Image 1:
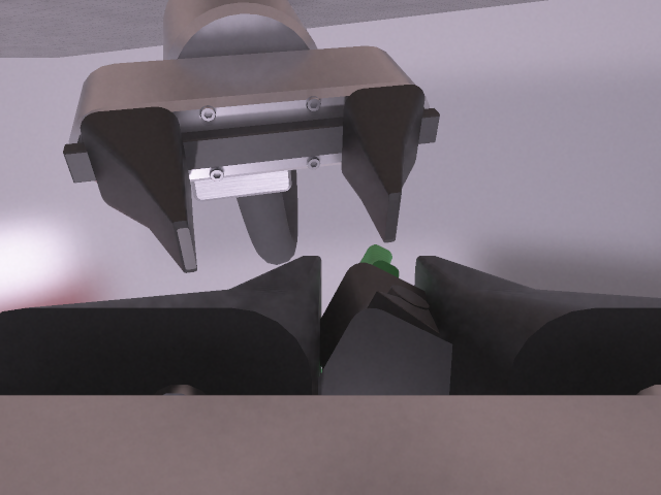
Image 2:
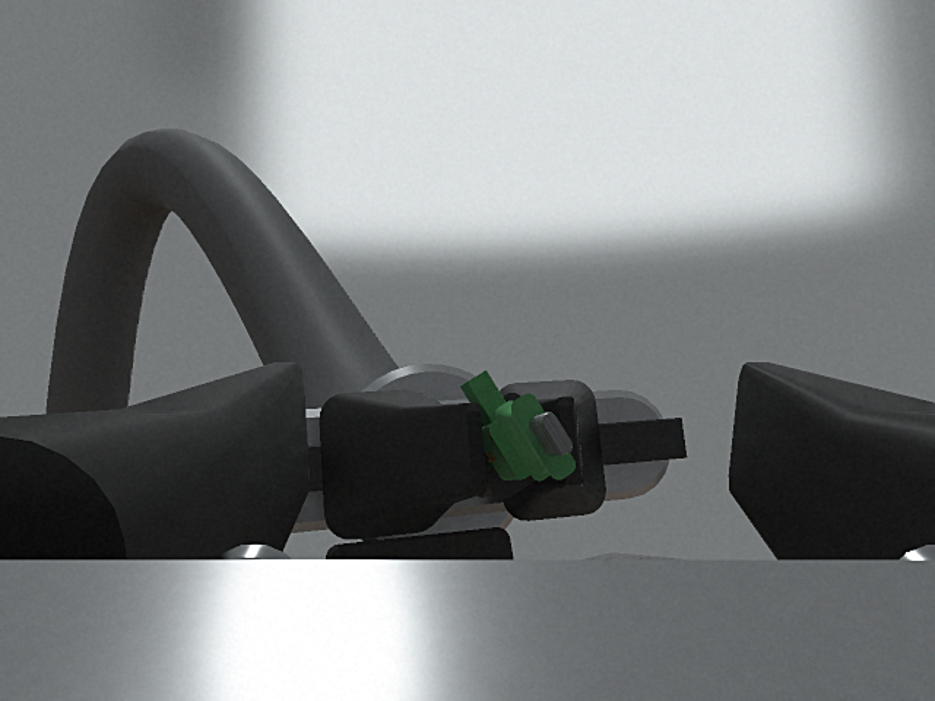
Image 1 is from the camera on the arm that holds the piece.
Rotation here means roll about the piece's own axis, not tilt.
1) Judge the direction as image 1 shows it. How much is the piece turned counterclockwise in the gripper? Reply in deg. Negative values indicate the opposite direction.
-27
